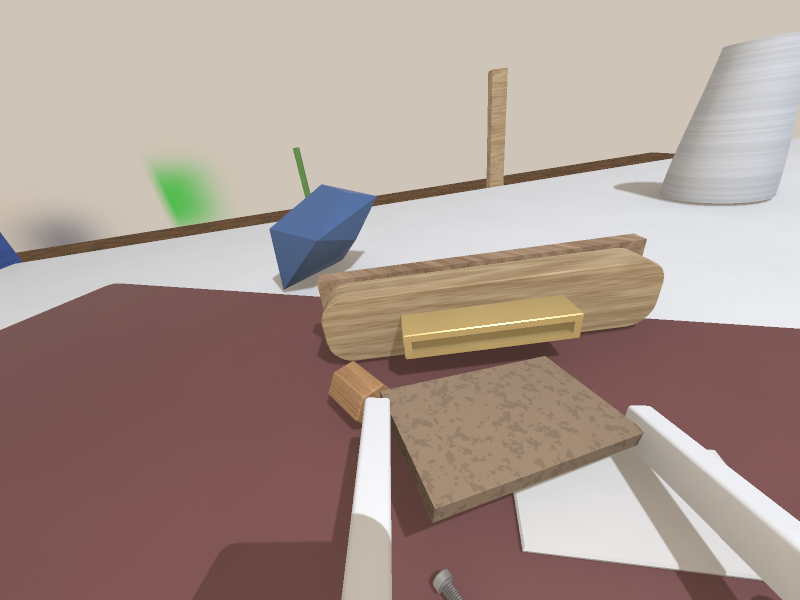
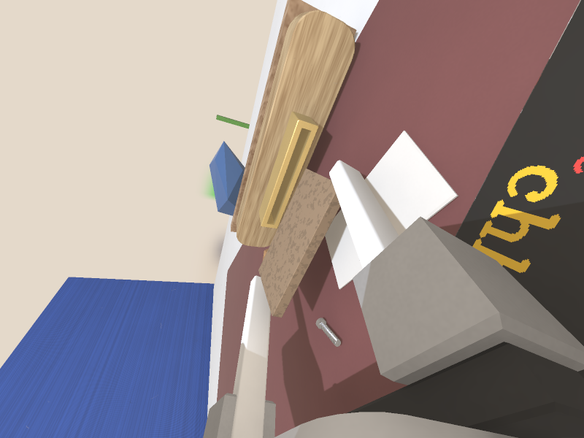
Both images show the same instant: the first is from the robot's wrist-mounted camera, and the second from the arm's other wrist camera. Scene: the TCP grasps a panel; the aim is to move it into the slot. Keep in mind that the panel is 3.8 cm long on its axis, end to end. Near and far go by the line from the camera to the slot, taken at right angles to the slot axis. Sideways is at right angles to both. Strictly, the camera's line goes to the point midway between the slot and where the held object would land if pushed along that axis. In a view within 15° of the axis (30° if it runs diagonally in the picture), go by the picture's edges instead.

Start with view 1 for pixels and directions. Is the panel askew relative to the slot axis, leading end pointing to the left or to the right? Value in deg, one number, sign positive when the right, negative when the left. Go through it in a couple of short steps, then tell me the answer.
Leading end at (469, 377)
30 mm back along its center line: (530, 446)
If it were straight, that would be at (497, 455)
The difference has a component of 33.6 px to the right
At about 3.85 px/mm, that's 33.6 / 3.85 = 8.7 mm
Its tail end leans asin(8.7 / 30) = 17° that way, so its leading end points to the left
Answer: -17

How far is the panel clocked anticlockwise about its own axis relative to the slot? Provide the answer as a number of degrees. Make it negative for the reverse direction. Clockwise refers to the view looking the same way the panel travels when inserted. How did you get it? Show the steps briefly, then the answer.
Across its leading end, its midline runs from (379, 397) to (543, 361)
Matched to the slot, that would run from (380, 410) to (545, 348)
So it's rolled about 10° clockwise
Answer: -10
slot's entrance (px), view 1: (492, 337)
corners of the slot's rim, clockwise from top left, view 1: (411, 342), (575, 321), (573, 332), (412, 353)
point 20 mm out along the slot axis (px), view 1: (510, 370)
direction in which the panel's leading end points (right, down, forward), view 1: [-0.35, -0.42, 0.84]
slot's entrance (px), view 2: (286, 183)
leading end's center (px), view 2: (284, 223)
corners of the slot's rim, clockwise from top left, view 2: (301, 127), (311, 130), (274, 224), (266, 223)
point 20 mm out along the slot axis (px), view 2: (292, 202)
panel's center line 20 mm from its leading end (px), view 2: (295, 238)
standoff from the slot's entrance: 20.6 mm
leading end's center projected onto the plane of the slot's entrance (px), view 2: (278, 202)
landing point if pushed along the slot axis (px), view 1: (456, 342)

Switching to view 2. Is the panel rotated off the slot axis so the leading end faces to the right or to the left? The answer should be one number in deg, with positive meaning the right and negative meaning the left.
-10

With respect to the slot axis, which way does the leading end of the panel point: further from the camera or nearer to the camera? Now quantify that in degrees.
further, 15 deg

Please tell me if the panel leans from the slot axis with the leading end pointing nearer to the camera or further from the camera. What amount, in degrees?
further, 15 deg
